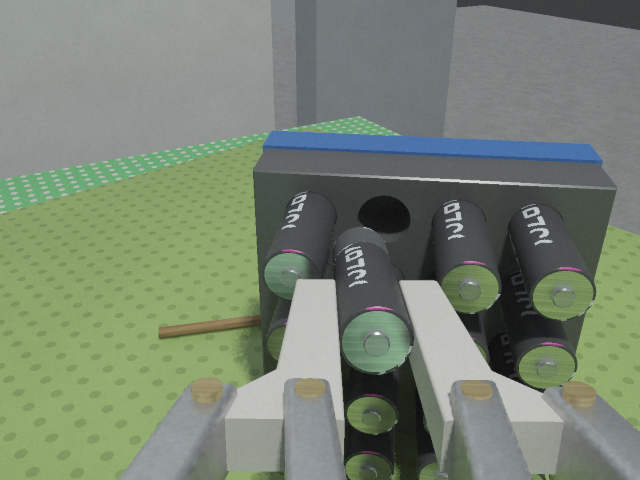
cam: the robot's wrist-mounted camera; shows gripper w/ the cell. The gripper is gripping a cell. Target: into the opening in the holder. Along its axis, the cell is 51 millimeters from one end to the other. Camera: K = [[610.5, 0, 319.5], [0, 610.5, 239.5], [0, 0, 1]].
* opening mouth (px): (383,219)
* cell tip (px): (359,252)
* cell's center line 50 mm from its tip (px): (376,342)
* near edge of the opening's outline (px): (386,195)
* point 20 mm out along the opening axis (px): (381,254)
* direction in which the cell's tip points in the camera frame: [0.00, -0.32, 0.95]
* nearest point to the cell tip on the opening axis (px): (382,240)
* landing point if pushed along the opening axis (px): (362,231)
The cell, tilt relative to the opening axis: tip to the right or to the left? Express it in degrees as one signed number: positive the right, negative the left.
-7
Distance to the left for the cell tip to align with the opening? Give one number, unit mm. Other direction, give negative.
-5.6
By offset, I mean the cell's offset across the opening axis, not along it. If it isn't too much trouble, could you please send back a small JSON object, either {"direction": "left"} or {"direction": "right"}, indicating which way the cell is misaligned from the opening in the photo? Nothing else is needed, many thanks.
{"direction": "left"}
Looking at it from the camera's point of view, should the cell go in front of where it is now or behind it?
front
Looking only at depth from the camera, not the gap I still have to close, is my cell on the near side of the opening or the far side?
It's on the far side.
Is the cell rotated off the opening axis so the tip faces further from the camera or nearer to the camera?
further
